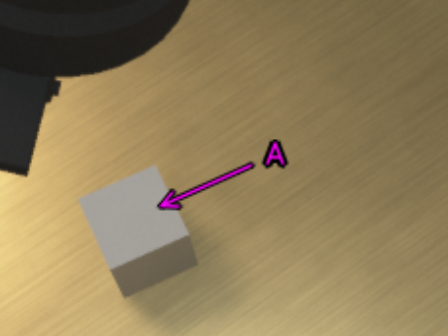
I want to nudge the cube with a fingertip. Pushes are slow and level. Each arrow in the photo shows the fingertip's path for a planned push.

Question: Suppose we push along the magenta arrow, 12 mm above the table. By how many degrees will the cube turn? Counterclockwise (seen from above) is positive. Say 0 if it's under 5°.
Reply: 12

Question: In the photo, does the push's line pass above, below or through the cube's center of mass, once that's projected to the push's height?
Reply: Above it

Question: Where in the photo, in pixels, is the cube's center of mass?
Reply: (139, 232)
